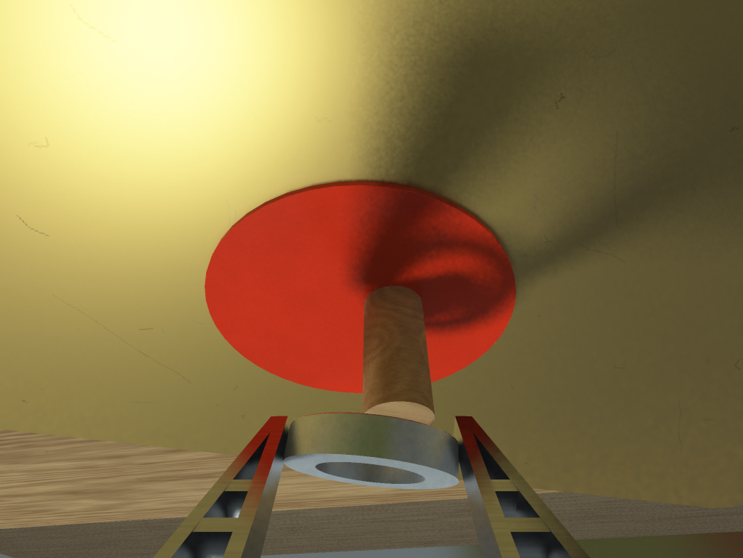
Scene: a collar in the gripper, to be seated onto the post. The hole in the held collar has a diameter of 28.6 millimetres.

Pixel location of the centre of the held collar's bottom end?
(373, 437)
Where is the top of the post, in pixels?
(398, 419)
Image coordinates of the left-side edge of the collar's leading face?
(291, 429)
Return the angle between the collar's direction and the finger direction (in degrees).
39
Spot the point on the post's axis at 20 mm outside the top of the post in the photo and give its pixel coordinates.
(402, 495)
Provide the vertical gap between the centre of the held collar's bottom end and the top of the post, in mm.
5.2
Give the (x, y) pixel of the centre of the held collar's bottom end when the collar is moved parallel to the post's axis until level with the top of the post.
(373, 419)
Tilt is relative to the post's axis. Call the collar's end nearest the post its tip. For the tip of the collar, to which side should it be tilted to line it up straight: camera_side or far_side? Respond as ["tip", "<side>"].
["tip", "far_side"]
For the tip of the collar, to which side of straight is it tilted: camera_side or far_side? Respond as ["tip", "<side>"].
["tip", "camera_side"]
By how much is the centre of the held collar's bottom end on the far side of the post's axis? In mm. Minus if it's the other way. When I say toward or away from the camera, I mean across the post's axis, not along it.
-0.6
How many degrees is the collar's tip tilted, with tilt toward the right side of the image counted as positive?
6°
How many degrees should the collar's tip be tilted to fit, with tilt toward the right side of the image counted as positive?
-6°
